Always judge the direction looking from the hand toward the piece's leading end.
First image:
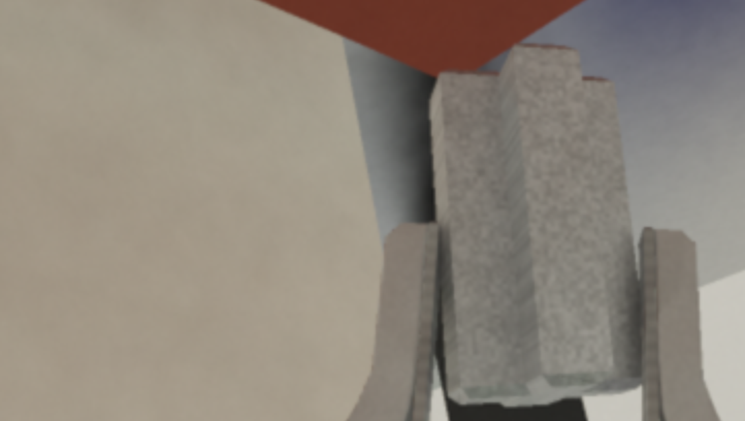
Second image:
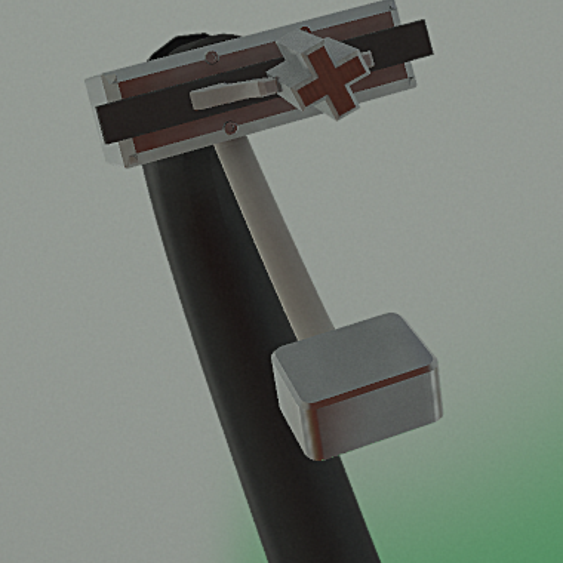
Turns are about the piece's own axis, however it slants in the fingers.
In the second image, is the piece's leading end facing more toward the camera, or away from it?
Toward
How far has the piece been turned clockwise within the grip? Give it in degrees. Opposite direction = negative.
16
